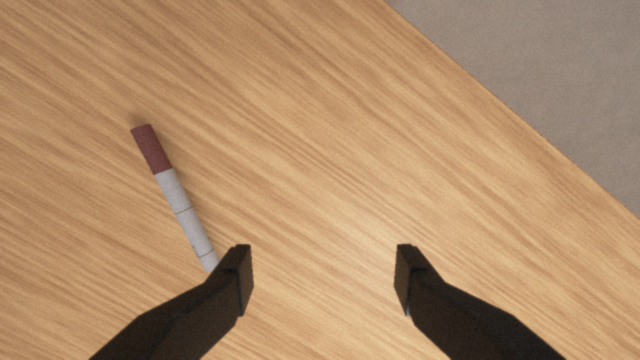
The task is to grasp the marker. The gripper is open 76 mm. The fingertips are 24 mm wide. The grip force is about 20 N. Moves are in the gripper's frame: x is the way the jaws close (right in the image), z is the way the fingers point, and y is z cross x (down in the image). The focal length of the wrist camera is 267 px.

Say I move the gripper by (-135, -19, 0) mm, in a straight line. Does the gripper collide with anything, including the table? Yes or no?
No
